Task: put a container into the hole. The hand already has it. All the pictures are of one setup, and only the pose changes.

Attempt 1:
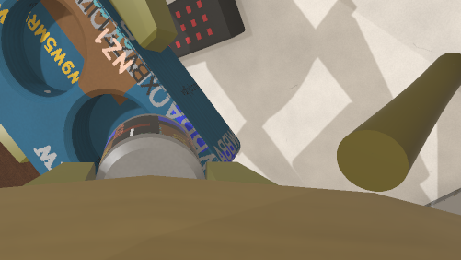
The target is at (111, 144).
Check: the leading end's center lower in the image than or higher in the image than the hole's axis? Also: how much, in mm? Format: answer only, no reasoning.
Lower, 0.3 mm
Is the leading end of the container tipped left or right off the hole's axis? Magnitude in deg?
Left, 21.7°
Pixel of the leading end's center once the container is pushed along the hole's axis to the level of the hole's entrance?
(158, 150)

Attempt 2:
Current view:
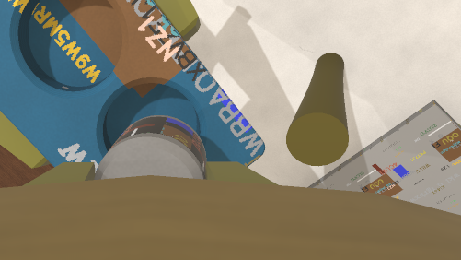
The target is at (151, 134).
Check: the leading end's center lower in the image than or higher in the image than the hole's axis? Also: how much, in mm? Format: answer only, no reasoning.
Lower, 4.9 mm
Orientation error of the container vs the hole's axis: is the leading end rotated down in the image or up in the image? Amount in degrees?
Up, 0.4°
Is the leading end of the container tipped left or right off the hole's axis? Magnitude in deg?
Right, 7.3°
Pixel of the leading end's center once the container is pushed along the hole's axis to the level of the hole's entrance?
(159, 148)

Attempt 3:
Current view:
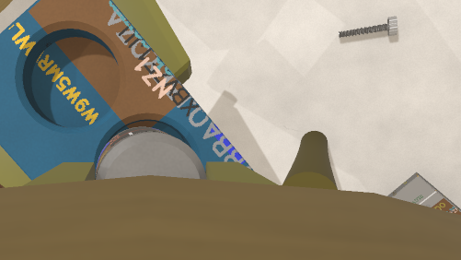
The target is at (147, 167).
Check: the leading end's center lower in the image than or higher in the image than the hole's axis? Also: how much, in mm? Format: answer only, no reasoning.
Lower, 0.4 mm
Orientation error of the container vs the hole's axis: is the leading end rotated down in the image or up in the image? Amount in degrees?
Up, 4.5°
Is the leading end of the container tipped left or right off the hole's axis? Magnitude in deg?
Left, 4.8°
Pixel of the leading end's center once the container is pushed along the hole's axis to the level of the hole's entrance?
(141, 169)

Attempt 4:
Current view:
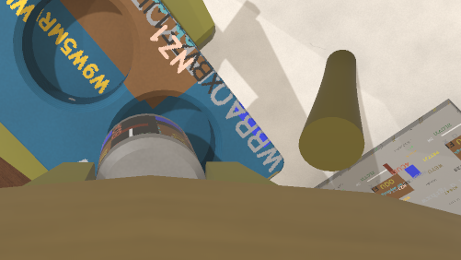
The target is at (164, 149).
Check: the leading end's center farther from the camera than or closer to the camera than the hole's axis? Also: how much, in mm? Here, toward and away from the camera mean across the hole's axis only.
Farther, 1.5 mm
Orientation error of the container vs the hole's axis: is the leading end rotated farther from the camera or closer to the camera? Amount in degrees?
Closer, 0.2°
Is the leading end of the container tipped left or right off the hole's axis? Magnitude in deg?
Left, 2.7°
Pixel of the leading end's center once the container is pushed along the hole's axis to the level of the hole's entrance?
(146, 154)
